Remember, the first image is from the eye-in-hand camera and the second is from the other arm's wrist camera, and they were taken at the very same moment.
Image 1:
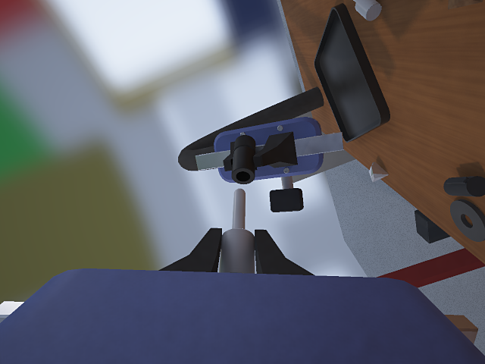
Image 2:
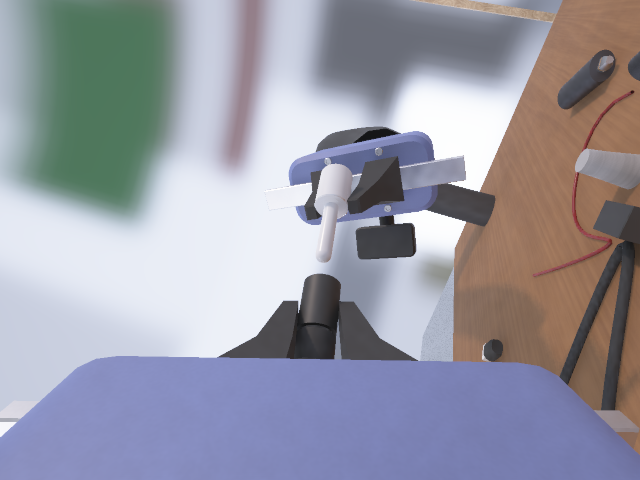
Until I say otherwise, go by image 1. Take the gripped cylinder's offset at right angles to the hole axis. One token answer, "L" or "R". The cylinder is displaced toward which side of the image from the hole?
L
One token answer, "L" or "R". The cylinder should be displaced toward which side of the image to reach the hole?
R
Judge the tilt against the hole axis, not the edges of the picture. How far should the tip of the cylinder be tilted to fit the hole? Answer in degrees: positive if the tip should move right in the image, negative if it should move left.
+2°
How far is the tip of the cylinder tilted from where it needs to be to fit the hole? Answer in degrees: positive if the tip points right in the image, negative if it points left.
-2°
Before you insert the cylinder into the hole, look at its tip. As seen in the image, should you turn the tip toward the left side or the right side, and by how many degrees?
The right side, 2 degrees
